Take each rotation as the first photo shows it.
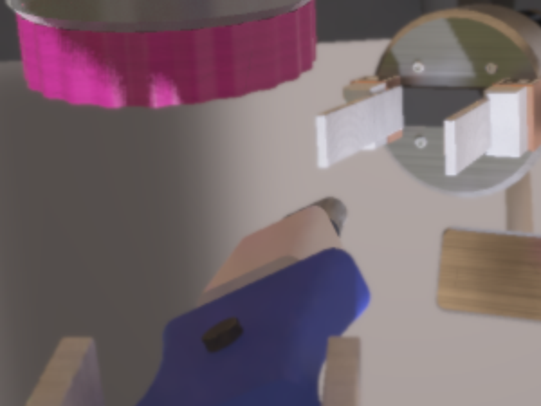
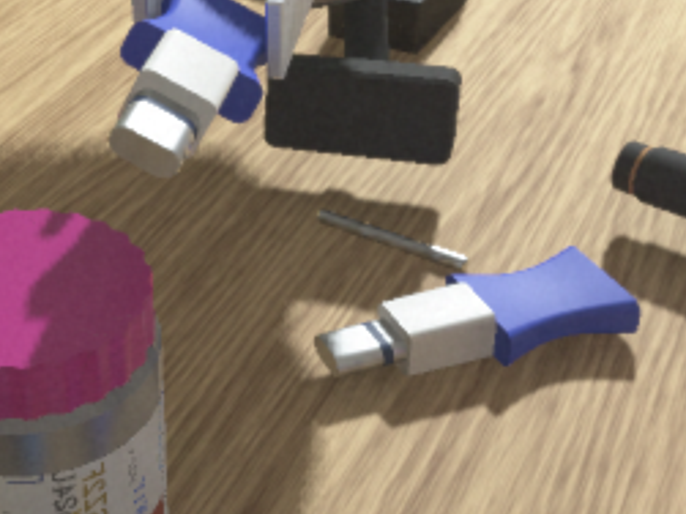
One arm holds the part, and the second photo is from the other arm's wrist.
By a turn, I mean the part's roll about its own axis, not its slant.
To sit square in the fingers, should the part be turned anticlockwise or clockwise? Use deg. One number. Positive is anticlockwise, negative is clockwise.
-26
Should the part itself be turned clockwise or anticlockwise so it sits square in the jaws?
Clockwise
